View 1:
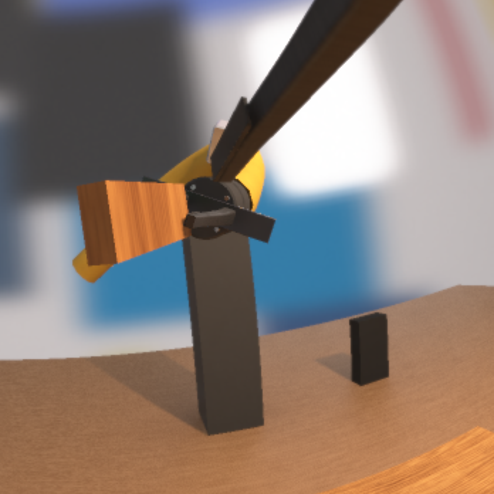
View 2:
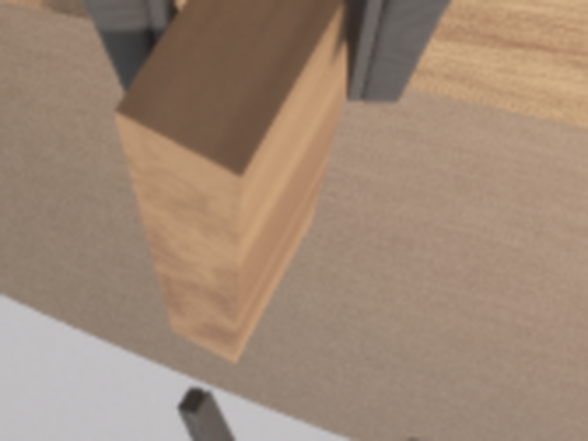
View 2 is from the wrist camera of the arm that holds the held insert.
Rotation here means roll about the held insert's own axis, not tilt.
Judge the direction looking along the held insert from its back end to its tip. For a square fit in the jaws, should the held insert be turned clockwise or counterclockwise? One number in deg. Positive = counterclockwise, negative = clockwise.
+27
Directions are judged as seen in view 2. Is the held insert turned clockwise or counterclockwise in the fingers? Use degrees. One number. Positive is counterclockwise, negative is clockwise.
-27
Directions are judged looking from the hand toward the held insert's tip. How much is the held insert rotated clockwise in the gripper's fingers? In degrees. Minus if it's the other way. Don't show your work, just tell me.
+27
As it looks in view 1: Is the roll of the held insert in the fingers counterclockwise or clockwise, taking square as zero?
Counterclockwise
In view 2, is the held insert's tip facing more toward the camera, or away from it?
Away
